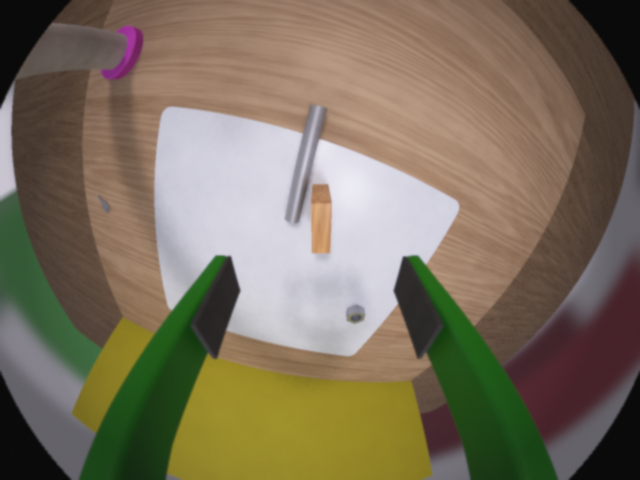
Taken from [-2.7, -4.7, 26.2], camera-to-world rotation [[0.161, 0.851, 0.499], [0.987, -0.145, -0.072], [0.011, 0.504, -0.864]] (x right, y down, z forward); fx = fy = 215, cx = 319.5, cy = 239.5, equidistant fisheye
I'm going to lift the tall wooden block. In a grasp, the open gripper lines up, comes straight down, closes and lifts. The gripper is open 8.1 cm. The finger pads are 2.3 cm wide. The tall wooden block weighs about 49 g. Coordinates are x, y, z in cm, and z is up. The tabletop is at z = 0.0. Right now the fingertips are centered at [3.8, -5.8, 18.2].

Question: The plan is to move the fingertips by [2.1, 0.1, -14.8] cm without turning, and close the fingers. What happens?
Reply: It's held firmly, and lifts cleanly.
